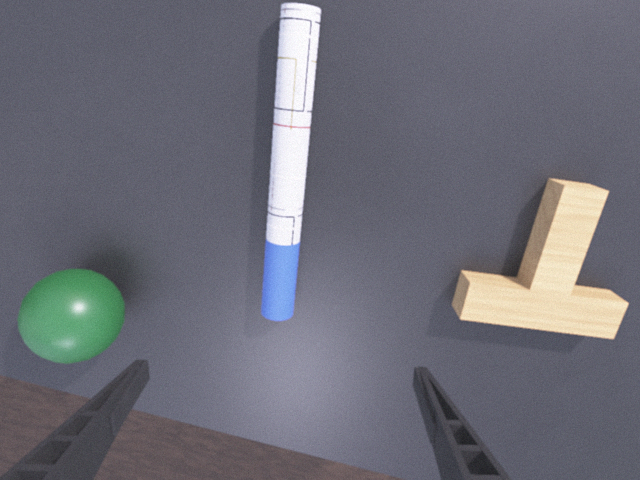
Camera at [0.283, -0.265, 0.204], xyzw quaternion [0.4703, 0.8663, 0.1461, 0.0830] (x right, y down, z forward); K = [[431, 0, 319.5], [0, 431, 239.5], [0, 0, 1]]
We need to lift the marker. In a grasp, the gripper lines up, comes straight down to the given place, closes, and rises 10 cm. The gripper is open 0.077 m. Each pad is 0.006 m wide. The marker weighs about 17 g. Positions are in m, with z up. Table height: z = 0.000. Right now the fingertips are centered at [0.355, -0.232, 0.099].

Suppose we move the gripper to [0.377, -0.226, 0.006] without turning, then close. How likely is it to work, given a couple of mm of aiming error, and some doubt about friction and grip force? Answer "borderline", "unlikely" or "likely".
likely

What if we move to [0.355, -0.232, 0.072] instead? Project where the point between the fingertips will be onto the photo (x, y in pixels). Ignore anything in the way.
[288, 325]
